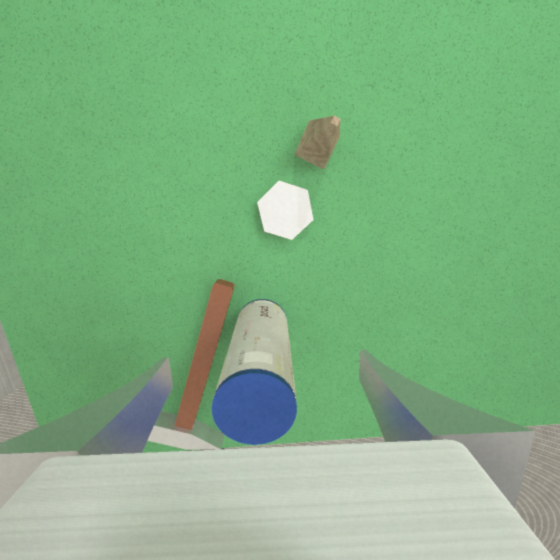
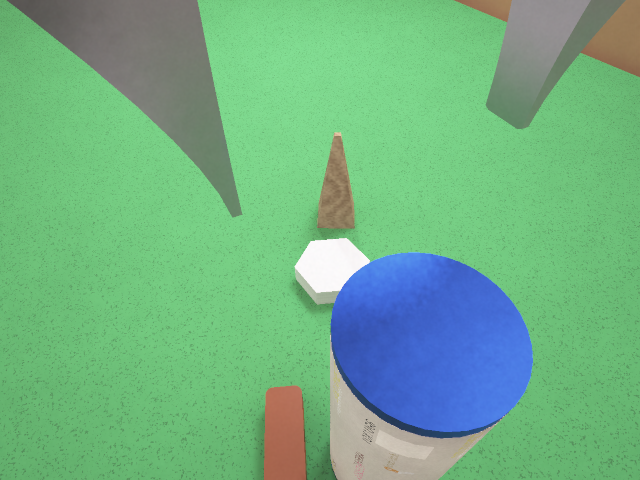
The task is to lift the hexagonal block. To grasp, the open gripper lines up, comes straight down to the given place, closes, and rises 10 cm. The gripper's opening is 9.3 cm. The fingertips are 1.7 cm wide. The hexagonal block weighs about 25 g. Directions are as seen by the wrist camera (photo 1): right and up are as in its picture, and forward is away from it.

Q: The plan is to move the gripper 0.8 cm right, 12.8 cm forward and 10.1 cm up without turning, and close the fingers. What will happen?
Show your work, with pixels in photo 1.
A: Open fingertips: (232, 221) and (329, 218)
Their height above the table: 0.8 cm
Way in: clear.
The fingers overlap it by 0.7 cm from their tips.
Width at the pads: 4.8 cm
Once gripped, the pads press on it about 5° from head-on.
Weight: about 25 g
Center of mass: (285, 210), 0.8 cm horizontally from the middle of where it's gripped
The pads can hold that.
Answer: It's held firmly, and lifts cleanly.
